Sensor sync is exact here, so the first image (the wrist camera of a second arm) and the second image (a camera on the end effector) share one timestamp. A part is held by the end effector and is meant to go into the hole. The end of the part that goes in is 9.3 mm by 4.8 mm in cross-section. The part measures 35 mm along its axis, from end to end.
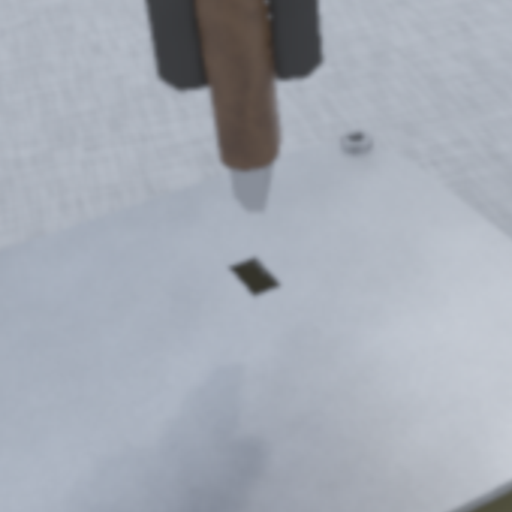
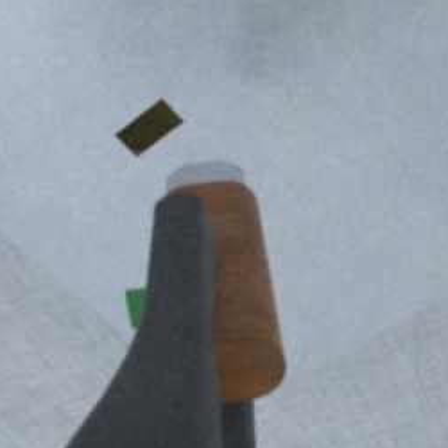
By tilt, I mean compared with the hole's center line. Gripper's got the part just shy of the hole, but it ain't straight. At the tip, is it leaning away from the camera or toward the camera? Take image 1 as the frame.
Away
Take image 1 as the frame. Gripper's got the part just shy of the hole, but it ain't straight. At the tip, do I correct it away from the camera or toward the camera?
Toward
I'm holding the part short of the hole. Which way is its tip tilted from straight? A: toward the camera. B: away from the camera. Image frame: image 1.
B
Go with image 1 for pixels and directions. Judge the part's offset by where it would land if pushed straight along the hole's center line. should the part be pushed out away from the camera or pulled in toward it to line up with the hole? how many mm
pushed out away from the camera, 9.2 mm
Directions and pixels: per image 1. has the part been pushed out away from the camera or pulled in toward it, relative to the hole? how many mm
pulled in toward the camera, 9.2 mm
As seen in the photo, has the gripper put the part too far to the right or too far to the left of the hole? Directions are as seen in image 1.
It has put it too far to the right.
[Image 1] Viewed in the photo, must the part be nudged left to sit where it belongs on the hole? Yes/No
Yes
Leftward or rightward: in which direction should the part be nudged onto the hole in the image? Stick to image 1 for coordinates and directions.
Leftward
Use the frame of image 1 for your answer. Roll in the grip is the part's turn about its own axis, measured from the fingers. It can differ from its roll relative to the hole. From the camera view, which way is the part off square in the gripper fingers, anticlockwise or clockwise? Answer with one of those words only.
clockwise
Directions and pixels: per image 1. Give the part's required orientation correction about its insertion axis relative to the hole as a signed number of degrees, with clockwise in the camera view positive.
-33.7°
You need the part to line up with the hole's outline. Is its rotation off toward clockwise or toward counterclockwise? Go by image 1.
It's off toward clockwise.
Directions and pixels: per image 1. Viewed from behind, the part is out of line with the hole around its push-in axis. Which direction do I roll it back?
Counterclockwise
